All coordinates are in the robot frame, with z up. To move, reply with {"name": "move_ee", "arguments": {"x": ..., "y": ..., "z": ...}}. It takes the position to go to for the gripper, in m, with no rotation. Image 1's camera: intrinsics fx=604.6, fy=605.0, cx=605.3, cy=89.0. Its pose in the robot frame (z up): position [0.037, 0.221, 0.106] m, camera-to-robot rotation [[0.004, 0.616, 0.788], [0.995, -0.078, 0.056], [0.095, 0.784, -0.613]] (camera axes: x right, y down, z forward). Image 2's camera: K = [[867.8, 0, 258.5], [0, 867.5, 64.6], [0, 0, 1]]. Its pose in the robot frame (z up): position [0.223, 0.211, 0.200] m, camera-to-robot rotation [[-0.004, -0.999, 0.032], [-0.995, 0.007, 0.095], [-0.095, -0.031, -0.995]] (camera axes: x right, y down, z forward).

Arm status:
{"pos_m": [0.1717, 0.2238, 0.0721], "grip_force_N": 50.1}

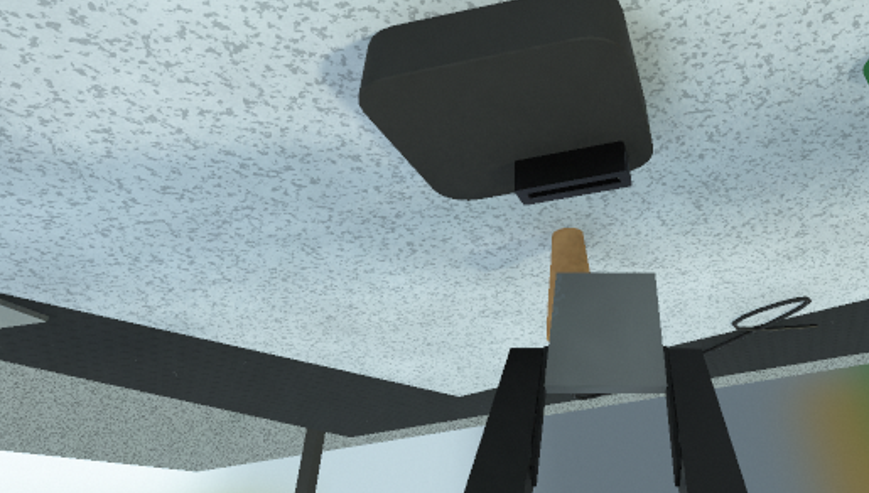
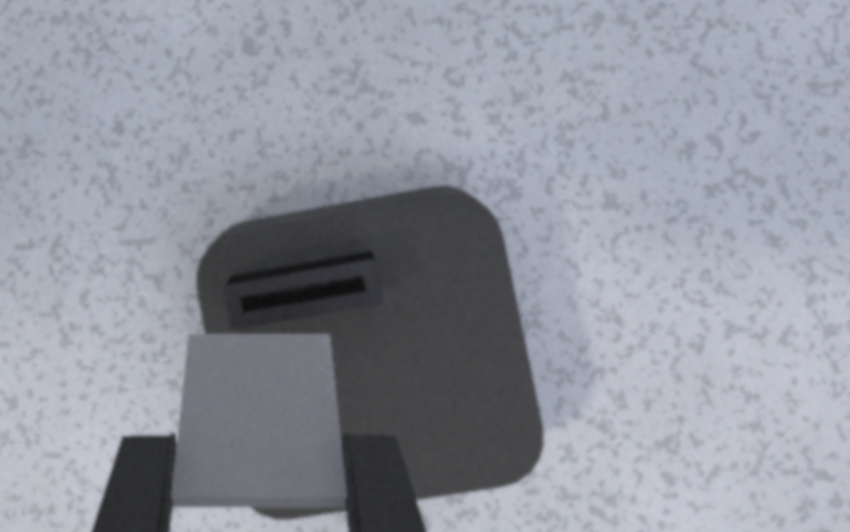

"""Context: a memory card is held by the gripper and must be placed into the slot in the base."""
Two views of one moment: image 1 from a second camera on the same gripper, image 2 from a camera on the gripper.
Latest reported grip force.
50.1 N
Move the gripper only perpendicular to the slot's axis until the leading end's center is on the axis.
{"name": "move_ee", "arguments": {"x": 0.1732, "y": 0.2176, "z": 0.0721}}
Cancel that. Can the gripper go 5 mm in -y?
{"name": "move_ee", "arguments": {"x": 0.1717, "y": 0.2188, "z": 0.0721}}
